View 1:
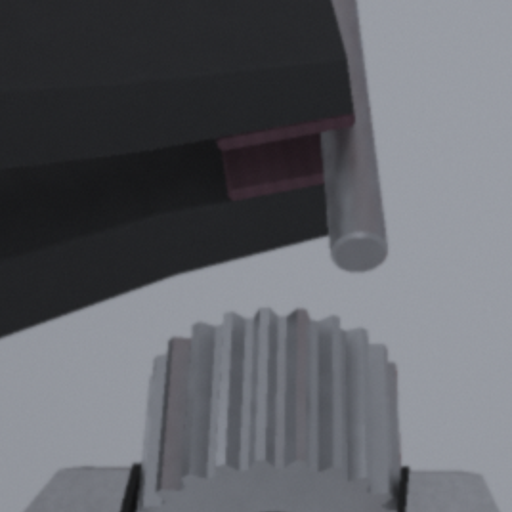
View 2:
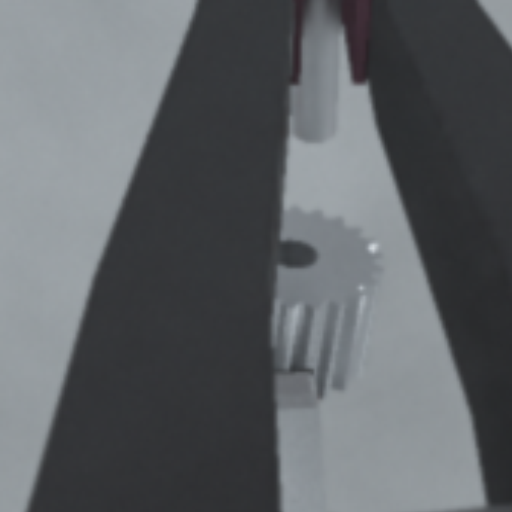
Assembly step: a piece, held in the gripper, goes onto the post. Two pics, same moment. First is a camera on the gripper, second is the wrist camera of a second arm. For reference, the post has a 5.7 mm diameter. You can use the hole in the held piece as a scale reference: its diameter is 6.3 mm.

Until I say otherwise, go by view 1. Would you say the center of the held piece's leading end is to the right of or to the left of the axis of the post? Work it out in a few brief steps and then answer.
Leading end at (274, 381), post at (359, 255)
Gap along the axis ≈ 12.2 mm
Pushed straight on, it lands at (270, 285)
Its miss has a component of 90.8 px left
Scale that way ≈ 10.13 px/mm
Offset = 90.8 / 10.13 = 9.0 mm
Answer: left
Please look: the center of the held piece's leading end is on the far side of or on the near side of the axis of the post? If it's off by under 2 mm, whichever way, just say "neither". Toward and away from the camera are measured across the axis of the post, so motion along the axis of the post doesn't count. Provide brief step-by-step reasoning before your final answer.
View 1: leading end at (274, 381), post at (359, 255)
View 2: leading end at (293, 253), post at (313, 132)
Let g be the gap along the axis, d the offset away from view 1's camera, and s the offset to the right in view 1
s ≈ -9.0 mm
In view 1 it looks 10.8 mm out along the axis: 0.72 g + 0.7 d + 0.03 s = 10.8
In view 2 it looks -1.8 mm across the axis (right is positive): -0.99 d - 0.16 s = -1.8
Solving: g = 12.2 mm, d = 3.3 mm
Answer: far side
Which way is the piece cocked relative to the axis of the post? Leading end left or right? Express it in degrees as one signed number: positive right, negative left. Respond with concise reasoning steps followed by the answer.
Leading end at (274, 381)
10 mm back along its center line: (272, 476)
If it were straight, that would be at (278, 470)
The difference has a component of 6.6 px left
At about 11.42 px/mm, that's 6.6 / 11.42 = 0.6 mm
Its back end leans asin(0.6 / 10) = 3° that way, so its leading end points right
Answer: 3
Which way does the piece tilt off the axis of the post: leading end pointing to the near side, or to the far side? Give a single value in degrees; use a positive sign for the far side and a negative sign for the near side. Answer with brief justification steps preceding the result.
Leading end at (274, 381)
10 mm back along its center line: (272, 476)
If it were straight, that would be at (278, 470)
The difference has a component of 6.4 px to the far side
At about 6.89 px/mm, that's 6.4 / 6.89 = 0.9 mm
Its back end leans asin(0.9 / 10) = 5° that way, so its leading end points to the near side
Answer: -5
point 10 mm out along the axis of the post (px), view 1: (367, 331)
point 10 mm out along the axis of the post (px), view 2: (310, 196)
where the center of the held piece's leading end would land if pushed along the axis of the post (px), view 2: (296, 174)
